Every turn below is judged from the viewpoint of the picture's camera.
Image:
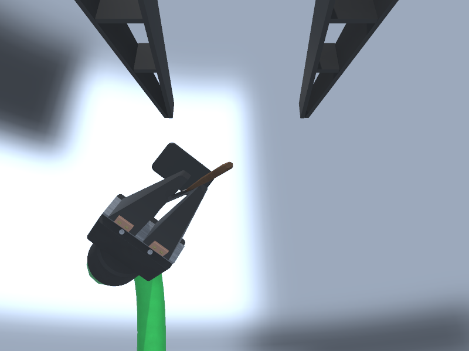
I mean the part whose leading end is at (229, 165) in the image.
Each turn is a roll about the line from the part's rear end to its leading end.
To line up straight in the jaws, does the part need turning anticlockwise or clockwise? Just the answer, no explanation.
Anticlockwise
